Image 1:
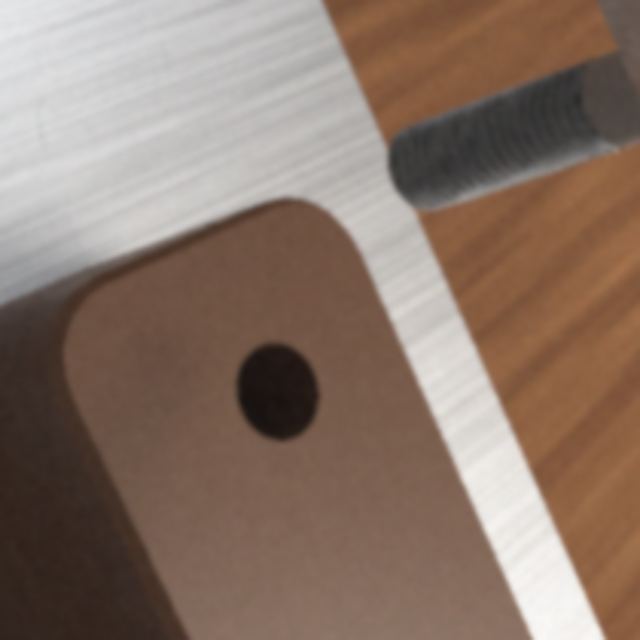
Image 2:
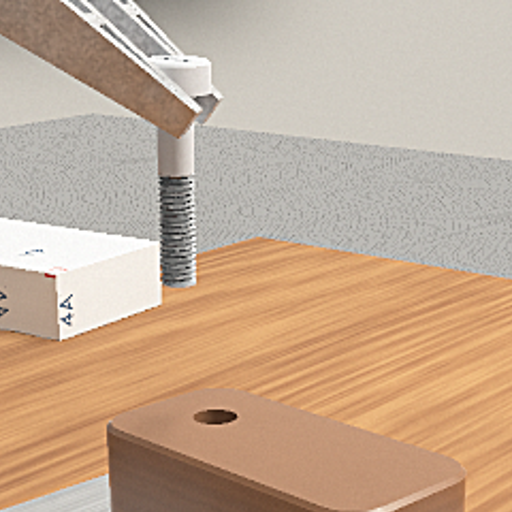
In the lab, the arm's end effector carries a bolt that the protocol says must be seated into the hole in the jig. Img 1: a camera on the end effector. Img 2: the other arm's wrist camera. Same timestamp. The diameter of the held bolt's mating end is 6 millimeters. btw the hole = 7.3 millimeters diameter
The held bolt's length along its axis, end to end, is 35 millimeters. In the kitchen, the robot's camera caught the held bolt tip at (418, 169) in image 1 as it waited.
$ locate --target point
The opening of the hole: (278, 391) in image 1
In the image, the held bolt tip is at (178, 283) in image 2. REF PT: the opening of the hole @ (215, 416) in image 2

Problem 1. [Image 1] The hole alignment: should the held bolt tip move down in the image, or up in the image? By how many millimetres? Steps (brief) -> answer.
Tip at (418, 169), hole at (278, 391)
Gap along the axis ≈ 19.5 mm
Pushed straight in, it lands at (243, 232)
Its miss has a component of 162.3 px up in the image
Scale that way ≈ 13.6 px/mm
Offset = 162.3 / 13.6 = 11.9 mm
Answer: 11.9 mm down
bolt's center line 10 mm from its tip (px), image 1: (523, 132)
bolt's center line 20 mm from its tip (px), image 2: (175, 159)
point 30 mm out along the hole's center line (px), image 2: (211, 233)
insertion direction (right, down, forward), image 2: [0.01, 0.92, 0.40]
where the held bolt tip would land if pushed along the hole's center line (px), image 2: (181, 396)
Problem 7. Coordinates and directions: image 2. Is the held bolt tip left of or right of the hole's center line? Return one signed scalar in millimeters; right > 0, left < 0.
-5.4
